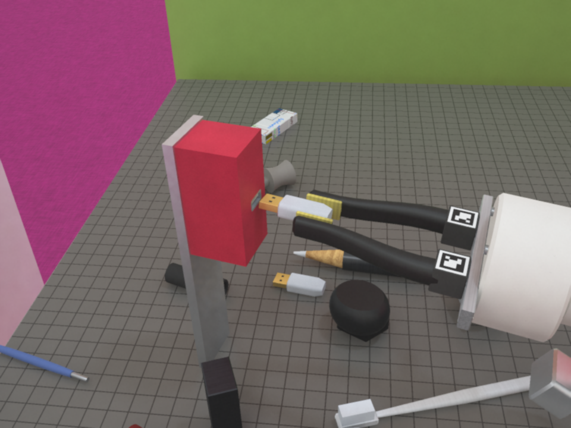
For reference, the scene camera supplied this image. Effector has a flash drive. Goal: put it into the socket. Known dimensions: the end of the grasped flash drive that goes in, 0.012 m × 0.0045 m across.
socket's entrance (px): (256, 200)
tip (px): (262, 200)
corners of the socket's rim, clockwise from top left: (260, 190), (260, 198), (252, 209), (251, 202)
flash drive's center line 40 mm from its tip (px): (328, 217)
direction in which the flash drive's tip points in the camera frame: [-0.94, -0.24, 0.25]
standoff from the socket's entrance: 0.002 m
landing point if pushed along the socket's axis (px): (258, 200)
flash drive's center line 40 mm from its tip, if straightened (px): (328, 213)
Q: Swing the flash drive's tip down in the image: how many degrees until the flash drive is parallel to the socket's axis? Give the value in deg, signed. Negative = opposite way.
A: +3
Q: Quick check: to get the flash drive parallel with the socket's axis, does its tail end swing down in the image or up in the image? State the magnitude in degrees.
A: up, 3°
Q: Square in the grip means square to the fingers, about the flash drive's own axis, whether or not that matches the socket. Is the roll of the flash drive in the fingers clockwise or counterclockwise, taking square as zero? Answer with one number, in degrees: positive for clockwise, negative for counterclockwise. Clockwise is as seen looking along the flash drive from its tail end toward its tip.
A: +9
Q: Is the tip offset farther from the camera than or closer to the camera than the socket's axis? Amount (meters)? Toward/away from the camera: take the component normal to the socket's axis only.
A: farther, 0.004 m
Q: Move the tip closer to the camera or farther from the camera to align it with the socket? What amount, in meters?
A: closer, 0.004 m
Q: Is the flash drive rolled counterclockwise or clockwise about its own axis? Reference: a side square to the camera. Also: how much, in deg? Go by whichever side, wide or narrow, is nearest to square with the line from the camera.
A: counterclockwise, 28°
